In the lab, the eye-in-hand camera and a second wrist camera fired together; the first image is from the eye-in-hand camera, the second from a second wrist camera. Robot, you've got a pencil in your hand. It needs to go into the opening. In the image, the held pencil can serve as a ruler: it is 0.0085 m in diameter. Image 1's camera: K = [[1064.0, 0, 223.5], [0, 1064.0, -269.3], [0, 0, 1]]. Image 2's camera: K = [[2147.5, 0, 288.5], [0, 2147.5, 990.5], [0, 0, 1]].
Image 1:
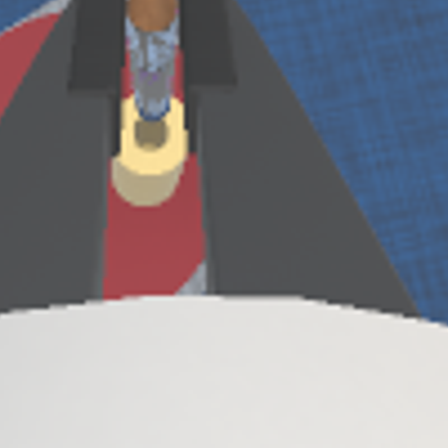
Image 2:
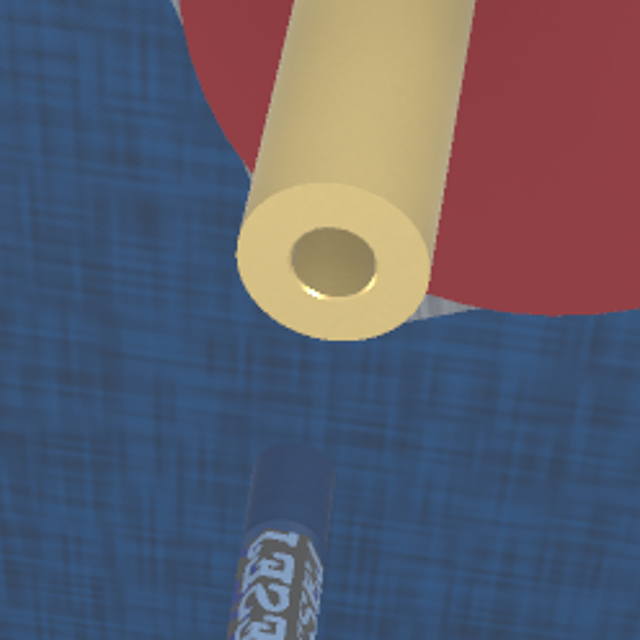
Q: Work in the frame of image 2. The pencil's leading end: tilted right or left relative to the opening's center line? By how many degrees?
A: left, 2°
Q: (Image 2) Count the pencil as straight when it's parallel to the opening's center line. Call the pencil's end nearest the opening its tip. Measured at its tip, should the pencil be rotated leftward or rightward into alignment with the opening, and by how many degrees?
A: Rightward, 2°
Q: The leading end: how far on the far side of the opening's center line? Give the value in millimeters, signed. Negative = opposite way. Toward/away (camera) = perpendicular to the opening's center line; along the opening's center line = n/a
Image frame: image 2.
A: 0.8
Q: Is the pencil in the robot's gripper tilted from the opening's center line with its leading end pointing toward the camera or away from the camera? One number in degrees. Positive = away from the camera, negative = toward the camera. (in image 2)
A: 5
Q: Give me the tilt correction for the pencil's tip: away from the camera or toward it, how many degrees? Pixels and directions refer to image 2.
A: Toward the camera, 5°
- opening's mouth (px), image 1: (151, 132)
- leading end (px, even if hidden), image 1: (153, 104)
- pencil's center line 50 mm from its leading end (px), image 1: (152, 74)
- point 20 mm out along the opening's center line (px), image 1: (153, 116)
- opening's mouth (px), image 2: (333, 264)
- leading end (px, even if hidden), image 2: (294, 468)
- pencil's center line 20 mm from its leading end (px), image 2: (276, 602)
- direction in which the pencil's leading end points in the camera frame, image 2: [0.09, -0.81, 0.59]
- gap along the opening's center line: 30.2 mm
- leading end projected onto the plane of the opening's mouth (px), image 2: (334, 270)
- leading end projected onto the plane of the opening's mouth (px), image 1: (149, 129)
